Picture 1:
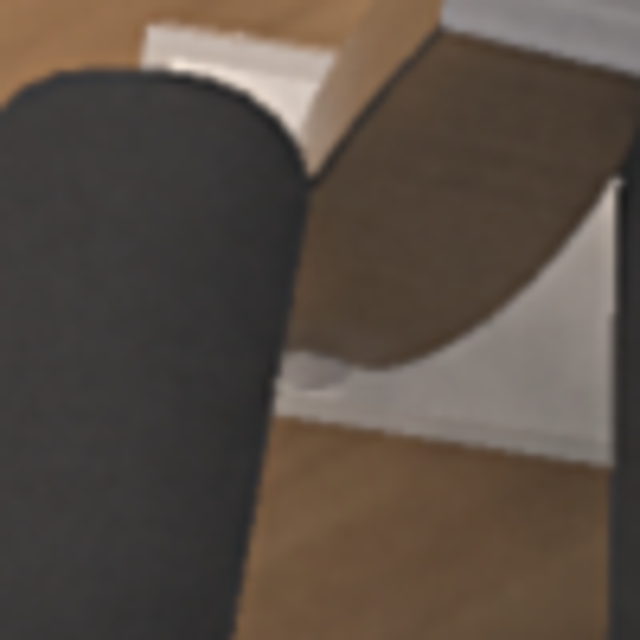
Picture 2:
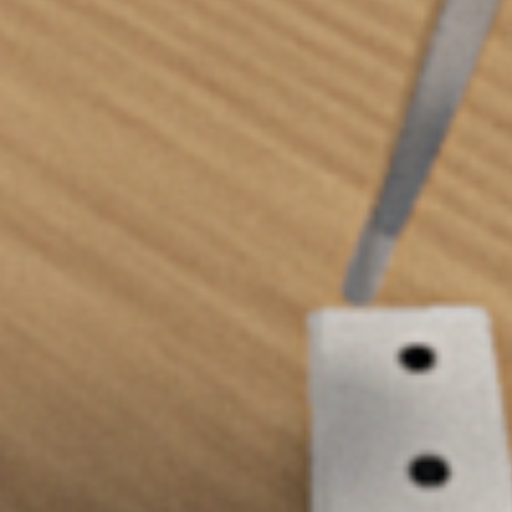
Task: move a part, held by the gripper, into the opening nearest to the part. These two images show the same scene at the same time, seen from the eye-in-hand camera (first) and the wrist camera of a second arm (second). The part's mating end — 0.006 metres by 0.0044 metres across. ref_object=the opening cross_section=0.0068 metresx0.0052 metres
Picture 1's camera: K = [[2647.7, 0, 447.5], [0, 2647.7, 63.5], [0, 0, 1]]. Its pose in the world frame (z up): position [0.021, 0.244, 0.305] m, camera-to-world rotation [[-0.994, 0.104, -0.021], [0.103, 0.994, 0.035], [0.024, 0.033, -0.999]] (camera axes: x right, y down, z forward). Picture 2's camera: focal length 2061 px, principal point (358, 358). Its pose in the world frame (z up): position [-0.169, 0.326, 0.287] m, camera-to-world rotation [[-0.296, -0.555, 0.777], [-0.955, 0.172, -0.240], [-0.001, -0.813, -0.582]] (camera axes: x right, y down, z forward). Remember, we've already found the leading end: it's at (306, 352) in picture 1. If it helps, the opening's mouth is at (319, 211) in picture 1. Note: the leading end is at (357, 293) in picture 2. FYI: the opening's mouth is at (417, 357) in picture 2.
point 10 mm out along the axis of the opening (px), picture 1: (315, 226)
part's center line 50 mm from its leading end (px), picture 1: (417, 197)
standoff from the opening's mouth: 10.2 mm
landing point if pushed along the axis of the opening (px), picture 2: (357, 362)
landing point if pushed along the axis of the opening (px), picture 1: (311, 329)
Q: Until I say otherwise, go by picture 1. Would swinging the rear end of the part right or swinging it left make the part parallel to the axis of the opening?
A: left
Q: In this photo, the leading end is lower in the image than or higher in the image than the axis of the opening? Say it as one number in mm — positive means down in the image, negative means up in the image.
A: 7.4
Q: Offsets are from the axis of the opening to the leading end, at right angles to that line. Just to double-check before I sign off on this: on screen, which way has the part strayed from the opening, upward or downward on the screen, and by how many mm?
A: Downward, 7.4 mm
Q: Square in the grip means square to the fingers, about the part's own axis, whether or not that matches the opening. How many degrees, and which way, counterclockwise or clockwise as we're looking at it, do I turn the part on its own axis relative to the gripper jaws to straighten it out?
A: 10.0 degrees counterclockwise
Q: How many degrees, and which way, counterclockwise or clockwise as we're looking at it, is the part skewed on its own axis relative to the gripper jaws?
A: 10.0 degrees clockwise
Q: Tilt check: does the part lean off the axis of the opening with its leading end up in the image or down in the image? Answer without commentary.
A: down
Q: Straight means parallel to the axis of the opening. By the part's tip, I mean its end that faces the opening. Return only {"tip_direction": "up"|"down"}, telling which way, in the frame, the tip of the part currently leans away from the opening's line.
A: {"tip_direction": "down"}
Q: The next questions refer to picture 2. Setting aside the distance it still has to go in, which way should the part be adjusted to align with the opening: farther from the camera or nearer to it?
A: Farther
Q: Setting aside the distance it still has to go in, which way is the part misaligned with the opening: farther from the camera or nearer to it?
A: Nearer
